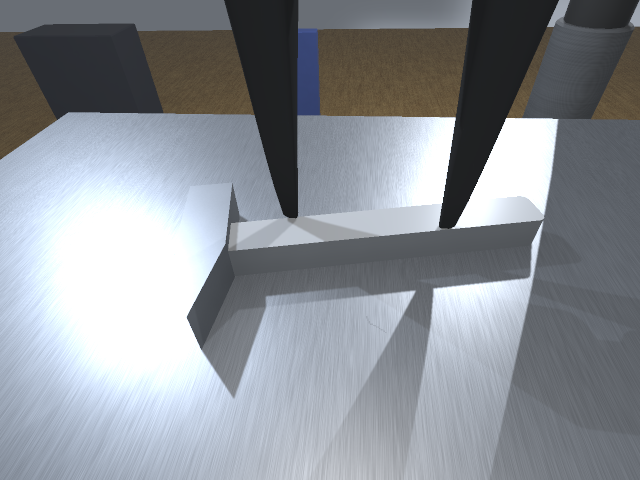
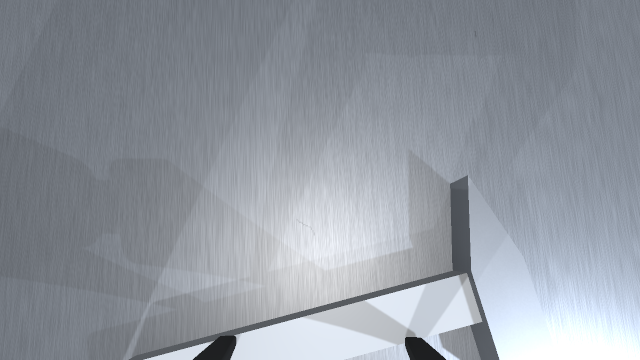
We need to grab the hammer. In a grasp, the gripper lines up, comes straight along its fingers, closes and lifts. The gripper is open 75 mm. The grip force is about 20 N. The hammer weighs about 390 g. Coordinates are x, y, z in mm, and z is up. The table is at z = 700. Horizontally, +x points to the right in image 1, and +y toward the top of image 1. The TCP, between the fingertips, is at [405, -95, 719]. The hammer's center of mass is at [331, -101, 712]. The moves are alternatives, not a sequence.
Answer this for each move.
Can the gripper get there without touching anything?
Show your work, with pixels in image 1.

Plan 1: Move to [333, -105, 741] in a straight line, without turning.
Path of the gripper's tip: [366, 221] to [218, 201]
Height above the table: 19 mm to 41 mm
Nothing is in the way.
Answer: Yes

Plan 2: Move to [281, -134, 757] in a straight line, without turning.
Path of the gripper's tip: [366, 221] to [63, 217]
Height above the table: 19 mm to 57 mm
Nothing is in the way.
Answer: Yes

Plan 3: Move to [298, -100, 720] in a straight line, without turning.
Path of the gripper's tip: [366, 221] to [163, 230]
Height above the table: 19 mm to 20 mm
After 28 mm, a finger hits the hammer at [228, 211].
Answer: No

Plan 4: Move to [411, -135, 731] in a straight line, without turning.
Path of the gripper's tip: [366, 221] to [390, 258]
Height above the table: 19 mm to 31 mm
Nothing is in the way.
Answer: Yes
